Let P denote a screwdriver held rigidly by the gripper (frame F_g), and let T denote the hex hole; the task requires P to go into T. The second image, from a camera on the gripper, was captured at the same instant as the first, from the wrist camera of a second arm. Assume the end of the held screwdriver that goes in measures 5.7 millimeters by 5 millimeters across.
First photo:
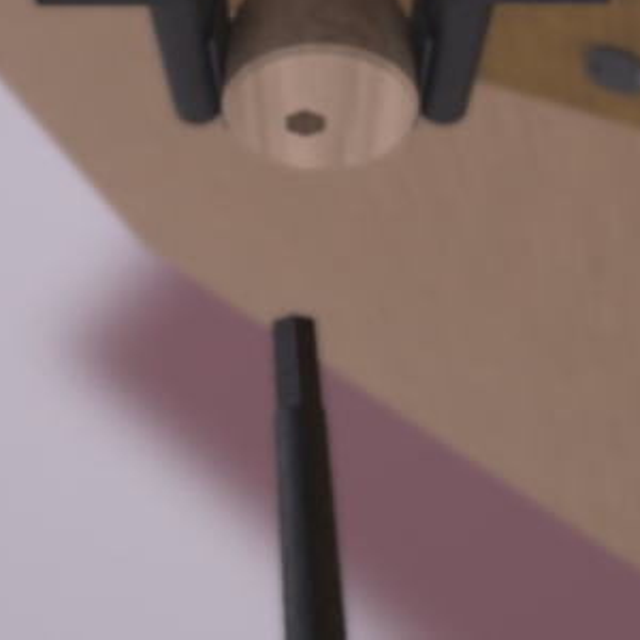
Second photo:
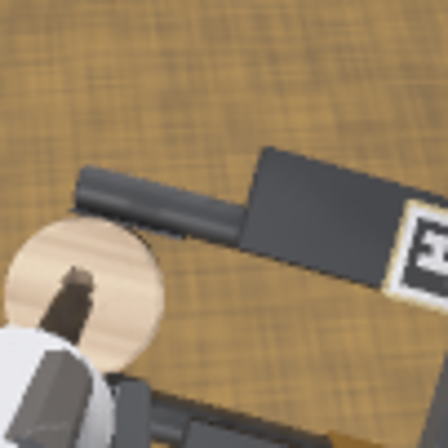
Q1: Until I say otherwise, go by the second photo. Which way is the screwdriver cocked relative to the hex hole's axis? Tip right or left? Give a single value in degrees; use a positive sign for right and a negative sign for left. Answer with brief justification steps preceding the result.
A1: Tip at (75, 298)
50 mm back along its center line: (35, 383)
If it were straight, that would be at (47, 345)
The difference has a component of 12.8 px left
At about 9.05 px/mm, that's 12.8 / 9.05 = 1.4 mm
Its tail end leans asin(1.4 / 50) = 2° that way, so its tip points right
Final answer: 2
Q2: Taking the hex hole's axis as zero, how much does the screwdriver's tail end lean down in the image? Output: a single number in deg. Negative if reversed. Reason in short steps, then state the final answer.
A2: Tip at (75, 298)
50 mm back along its center line: (35, 383)
If it were straight, that would be at (47, 345)
The difference has a component of 38.8 px down in the image
At about 8.98 px/mm, that's 38.8 / 8.98 = 4.3 mm
Its tail end leans asin(4.3 / 50) = 5° that way, so its tip points up in the image
Final answer: 5
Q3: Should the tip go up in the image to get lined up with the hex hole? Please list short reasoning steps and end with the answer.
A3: Tip at (75, 298), hex hole at (77, 284)
Gap along the axis ≈ 29.9 mm
Pushed straight in, it lands at (85, 280)
Its miss has a component of 3.8 px up in the image
Scale that way ≈ 5.82 px/mm
Offset = 3.8 / 5.82 = 0.7 mm
Final answer: no
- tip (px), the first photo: (293, 322)
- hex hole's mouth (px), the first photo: (305, 123)
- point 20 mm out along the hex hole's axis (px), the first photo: (303, 250)
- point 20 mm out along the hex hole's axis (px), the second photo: (70, 296)
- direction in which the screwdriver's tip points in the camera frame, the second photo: [0.03, -0.32, 0.95]
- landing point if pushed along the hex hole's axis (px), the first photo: (298, 118)
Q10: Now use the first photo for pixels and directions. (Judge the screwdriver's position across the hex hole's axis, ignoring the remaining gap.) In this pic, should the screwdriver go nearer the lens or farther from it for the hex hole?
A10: Farther
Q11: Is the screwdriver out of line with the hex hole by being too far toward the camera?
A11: Yes
